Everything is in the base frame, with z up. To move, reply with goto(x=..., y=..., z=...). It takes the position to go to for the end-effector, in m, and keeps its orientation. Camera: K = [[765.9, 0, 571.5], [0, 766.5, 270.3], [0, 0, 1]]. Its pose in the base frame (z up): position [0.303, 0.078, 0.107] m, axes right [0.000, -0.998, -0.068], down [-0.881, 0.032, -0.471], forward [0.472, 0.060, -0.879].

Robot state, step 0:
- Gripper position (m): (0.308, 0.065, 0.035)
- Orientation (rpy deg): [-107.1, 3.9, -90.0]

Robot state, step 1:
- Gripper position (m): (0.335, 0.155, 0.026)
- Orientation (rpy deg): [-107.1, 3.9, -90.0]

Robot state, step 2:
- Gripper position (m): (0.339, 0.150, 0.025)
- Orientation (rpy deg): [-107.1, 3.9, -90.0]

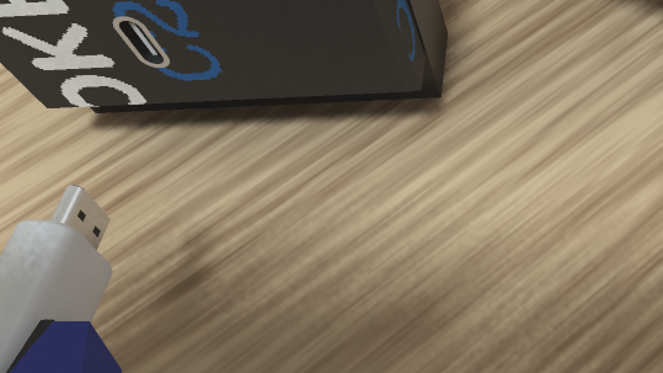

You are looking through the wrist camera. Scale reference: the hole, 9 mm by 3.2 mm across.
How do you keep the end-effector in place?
goto(x=0.339, y=0.150, z=0.025)
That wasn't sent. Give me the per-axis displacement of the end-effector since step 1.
(0.004, -0.005, -0.001)
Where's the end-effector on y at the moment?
0.150 m
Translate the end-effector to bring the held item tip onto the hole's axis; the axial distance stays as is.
goto(x=0.339, y=0.150, z=0.026)
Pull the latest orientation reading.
[-107.1, 3.9, -90.0]
